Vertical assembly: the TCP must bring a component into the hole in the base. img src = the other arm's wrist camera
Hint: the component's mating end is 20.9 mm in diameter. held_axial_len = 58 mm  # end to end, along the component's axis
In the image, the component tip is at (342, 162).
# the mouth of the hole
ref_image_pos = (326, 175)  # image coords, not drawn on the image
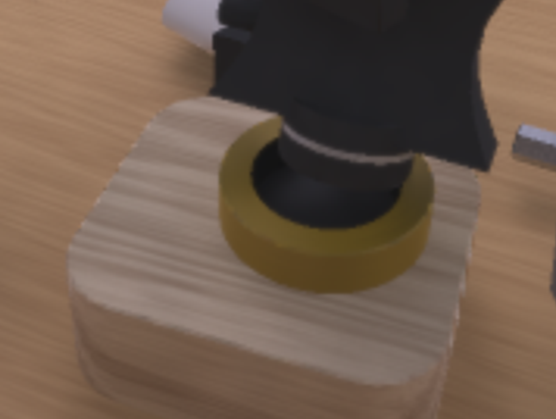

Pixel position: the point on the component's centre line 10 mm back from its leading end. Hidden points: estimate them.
(355, 101)

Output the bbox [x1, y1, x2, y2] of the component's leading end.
[279, 136, 406, 191]

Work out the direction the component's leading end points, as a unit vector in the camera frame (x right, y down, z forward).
[-0.15, 0.95, 0.27]

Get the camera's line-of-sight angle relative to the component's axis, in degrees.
68

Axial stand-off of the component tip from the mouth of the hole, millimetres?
3.5 mm

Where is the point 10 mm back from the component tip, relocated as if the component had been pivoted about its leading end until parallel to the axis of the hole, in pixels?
(346, 111)

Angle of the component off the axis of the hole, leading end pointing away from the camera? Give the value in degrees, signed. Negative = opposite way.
-19

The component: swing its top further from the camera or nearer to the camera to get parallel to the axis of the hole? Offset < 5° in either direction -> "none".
nearer

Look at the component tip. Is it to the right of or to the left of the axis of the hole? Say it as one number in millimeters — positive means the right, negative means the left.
+2.4

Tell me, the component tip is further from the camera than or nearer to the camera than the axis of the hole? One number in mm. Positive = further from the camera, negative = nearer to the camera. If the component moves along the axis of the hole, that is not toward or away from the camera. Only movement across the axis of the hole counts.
-0.5

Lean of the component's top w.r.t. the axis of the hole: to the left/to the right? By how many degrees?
7° right

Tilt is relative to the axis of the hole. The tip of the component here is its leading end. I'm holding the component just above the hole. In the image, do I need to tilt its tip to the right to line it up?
Yes
